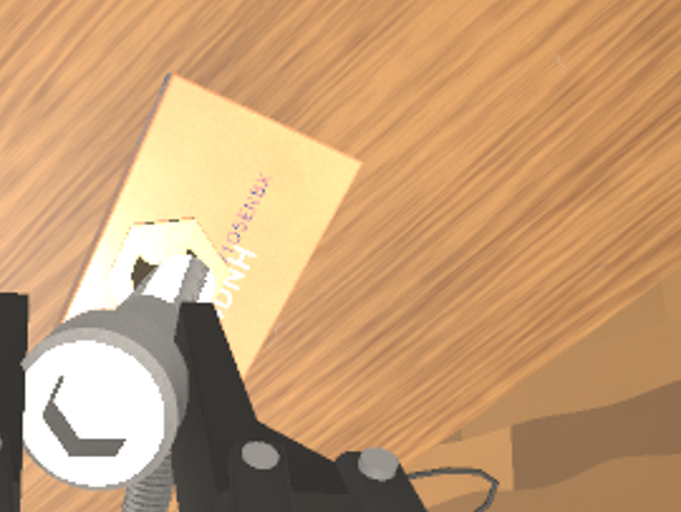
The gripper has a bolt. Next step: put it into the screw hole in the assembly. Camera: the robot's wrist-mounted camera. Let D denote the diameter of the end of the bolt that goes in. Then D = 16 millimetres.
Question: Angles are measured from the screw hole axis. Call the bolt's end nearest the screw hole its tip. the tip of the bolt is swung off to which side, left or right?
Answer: right
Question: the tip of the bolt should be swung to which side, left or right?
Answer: left
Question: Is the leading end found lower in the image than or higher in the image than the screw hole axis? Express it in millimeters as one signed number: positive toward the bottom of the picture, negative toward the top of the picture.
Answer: 1.4
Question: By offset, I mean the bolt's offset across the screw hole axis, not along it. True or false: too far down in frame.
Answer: True
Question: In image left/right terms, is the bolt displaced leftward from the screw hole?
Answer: No
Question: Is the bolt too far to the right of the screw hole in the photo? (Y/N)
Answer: Y
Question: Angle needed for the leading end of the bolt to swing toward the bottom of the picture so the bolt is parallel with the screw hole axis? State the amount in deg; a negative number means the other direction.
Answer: -1
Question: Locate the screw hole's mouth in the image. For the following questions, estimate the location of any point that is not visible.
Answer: [167, 276]
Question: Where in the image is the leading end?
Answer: [182, 286]
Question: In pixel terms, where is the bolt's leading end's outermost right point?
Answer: [212, 287]
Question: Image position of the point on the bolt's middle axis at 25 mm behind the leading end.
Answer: [166, 308]
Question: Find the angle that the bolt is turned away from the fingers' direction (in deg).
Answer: 25°
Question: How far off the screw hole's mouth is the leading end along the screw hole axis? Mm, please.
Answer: Can't tell exactly when looking along the axis: probably 0 to 9 mm. A look from the side would help.
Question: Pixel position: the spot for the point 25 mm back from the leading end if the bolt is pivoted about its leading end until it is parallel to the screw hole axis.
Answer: [187, 311]
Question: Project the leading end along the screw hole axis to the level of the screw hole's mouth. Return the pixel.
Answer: [181, 282]
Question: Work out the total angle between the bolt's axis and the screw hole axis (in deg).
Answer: 10°
